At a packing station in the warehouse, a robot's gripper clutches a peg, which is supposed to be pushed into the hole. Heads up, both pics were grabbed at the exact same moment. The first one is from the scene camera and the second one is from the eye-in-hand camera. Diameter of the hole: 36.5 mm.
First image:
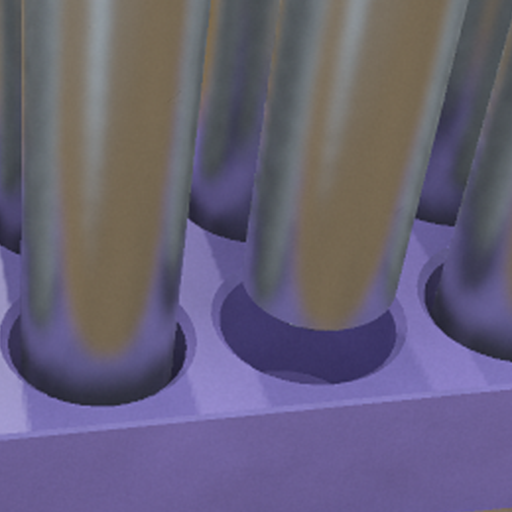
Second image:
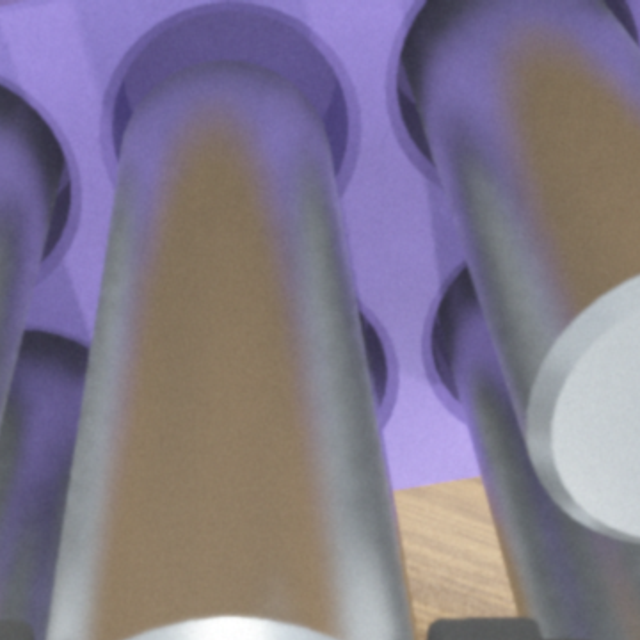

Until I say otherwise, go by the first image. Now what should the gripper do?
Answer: It's lined up and straight, so guide it straight in.
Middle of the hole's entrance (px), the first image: [308, 317]
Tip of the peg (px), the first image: [317, 286]
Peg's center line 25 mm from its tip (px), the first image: [337, 183]
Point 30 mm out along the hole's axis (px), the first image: [332, 196]
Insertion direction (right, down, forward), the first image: [-0.01, 0.63, 0.77]
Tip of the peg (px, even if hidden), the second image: [225, 160]
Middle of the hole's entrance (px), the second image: [230, 135]
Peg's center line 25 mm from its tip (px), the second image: [225, 226]
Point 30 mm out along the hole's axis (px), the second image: [231, 212]
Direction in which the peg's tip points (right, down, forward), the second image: [0.00, -0.57, 0.82]
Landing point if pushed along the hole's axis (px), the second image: [225, 143]
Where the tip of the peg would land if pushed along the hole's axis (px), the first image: [312, 313]
